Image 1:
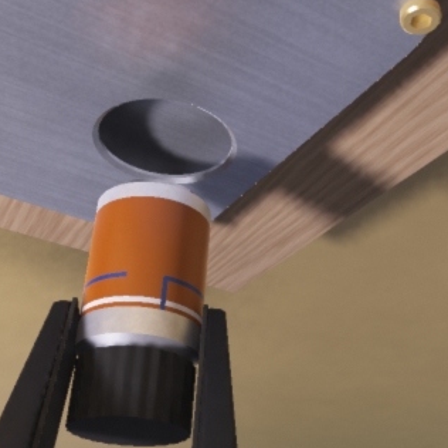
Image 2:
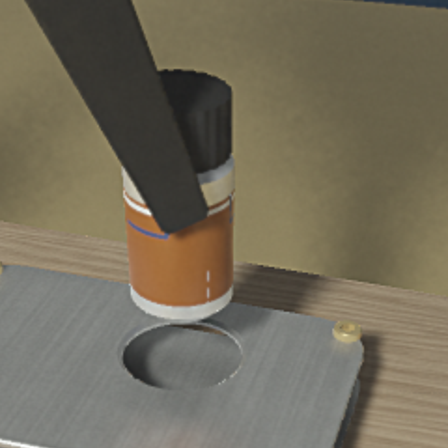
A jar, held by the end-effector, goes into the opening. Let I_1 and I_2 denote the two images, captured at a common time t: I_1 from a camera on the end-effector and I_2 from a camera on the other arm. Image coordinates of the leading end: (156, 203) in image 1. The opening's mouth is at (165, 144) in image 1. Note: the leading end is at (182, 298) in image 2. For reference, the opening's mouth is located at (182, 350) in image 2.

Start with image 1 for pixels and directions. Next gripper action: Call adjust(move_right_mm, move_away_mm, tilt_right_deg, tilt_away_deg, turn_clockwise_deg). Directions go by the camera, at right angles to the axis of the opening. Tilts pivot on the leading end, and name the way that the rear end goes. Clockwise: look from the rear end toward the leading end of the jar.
adjust(0.6, -0.3, 0, 0, 0)
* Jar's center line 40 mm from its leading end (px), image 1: (133, 396)
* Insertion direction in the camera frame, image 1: [0.01, -0.88, 0.48]
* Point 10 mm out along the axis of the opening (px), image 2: (181, 314)
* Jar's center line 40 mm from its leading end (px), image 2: (177, 123)
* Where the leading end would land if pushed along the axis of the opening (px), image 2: (183, 352)
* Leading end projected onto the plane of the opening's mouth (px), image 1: (162, 145)
